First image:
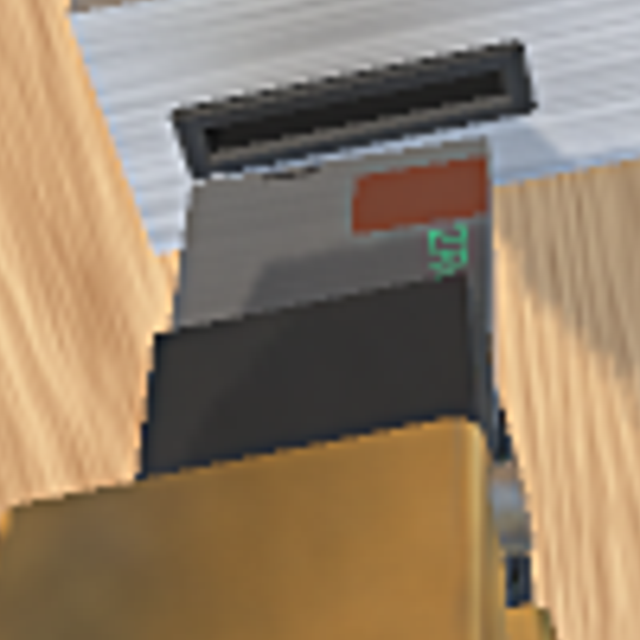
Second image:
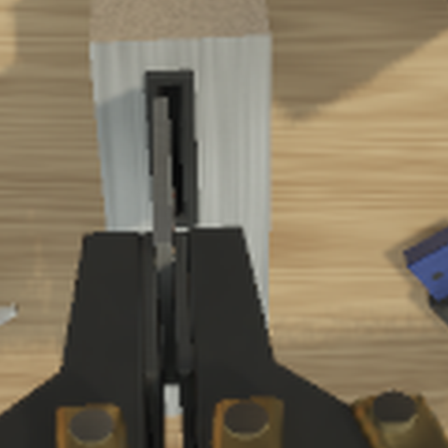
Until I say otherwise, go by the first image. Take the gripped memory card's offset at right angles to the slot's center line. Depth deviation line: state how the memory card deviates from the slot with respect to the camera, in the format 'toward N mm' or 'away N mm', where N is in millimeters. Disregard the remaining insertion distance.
away 2 mm

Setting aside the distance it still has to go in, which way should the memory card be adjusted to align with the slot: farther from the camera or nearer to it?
Nearer

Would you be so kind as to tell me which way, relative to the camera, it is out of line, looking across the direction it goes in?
Away from the camera

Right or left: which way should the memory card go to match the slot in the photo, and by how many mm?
Right, 1 mm

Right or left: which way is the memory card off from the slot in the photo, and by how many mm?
Left, 1 mm

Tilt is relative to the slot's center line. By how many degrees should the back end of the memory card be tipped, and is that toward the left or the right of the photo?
3°, toward the right.

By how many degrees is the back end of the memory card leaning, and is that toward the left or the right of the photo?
3°, toward the left.

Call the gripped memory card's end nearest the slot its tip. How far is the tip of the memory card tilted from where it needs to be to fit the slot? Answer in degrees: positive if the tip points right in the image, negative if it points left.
+3°
